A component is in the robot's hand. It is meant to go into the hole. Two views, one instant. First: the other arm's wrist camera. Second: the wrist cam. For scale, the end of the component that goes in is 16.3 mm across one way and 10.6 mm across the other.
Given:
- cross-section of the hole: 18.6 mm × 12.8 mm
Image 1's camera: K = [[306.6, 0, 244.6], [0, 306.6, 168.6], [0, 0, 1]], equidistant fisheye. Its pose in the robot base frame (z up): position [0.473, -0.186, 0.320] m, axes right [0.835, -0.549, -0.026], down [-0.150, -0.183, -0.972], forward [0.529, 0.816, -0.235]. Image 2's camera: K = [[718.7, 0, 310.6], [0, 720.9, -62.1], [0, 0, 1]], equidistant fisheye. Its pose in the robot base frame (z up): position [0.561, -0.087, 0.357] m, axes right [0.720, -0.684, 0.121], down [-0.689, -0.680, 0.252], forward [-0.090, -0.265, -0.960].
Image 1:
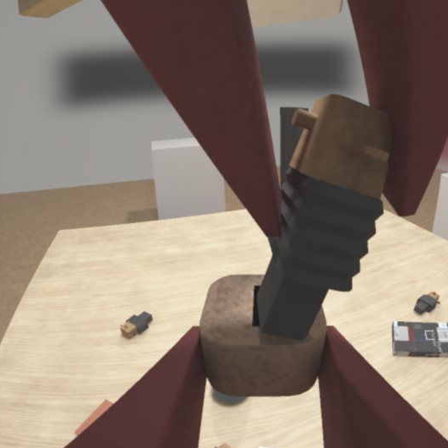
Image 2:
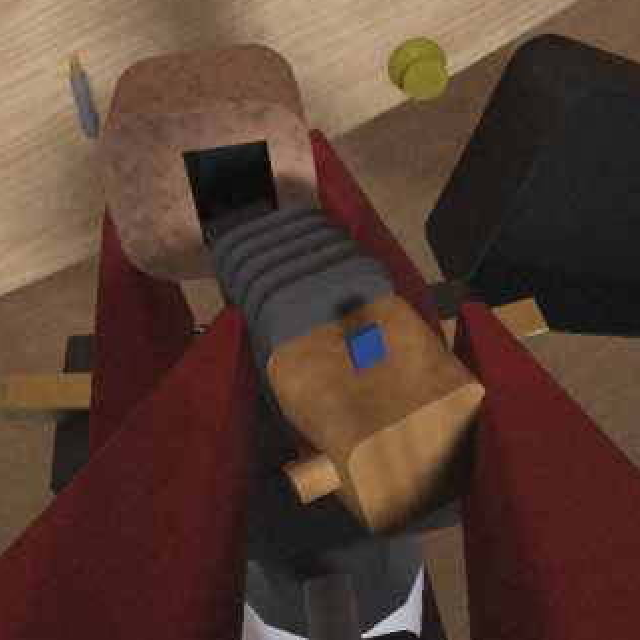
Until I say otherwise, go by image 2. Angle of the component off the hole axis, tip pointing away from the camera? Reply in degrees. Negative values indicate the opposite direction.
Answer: 11
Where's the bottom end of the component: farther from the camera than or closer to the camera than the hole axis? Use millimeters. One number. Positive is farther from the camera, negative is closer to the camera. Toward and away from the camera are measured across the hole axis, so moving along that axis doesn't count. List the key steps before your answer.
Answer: Image 2: tip at (246,252), hole at (235,196)
Image 1: tip at (277,318), hole at (276,304)
Let g be the gap along the axis, d the offset away from image 2's camera, and s the offset to the right in image 2
s ≈ 1.2 mm
In image 2 it looks 9.1 mm out along the axis: 0.57 g + 0.82 d - 0.01 s = 9.1
In image 1 it looks -3.7 mm out along the axis: 0.78 g - 0.63 d - 0.04 s = -3.7
Solving: g = 2.7 mm, d = 9.2 mm
Answer: 9.2
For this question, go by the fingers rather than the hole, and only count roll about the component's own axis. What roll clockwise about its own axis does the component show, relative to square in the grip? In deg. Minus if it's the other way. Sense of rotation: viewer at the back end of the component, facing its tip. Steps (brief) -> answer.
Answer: Across its tip, its midline runs from (217,264) to (275,240)
Square in the fingers, that would run from (216,258) to (276,246)
So it's rolled about 11° counterclockwise
Answer: -11
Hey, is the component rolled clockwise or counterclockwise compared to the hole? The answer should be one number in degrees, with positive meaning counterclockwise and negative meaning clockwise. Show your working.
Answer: Across its tip, its midline runs from (217,264) to (275,240)
Matched to the hole, that would run from (216,262) to (275,242)
So it's rolled about 3° counterclockwise
Answer: 3
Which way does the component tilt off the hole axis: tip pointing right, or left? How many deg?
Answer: 17 degrees left
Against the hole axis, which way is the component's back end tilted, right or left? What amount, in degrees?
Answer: 17 degrees right
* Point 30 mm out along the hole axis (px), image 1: (278,203)
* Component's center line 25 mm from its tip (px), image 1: (315,227)
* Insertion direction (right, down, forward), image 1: [0.03, 0.97, 0.24]
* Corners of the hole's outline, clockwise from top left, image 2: (181,152), (267,139), (285,236), (206,247)
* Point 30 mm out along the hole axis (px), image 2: (243,335)
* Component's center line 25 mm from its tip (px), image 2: (312,334)
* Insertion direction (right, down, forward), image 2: [-0.12, -0.25, 0.96]
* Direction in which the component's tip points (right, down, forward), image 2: [-0.41, -0.05, 0.91]
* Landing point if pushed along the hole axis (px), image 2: (245,242)
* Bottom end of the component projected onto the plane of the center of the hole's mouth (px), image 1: (277,326)
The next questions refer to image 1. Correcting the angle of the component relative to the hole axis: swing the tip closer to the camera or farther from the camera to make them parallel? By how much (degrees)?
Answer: 10 degrees farther
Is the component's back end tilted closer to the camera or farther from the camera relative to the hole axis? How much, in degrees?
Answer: 10 degrees farther
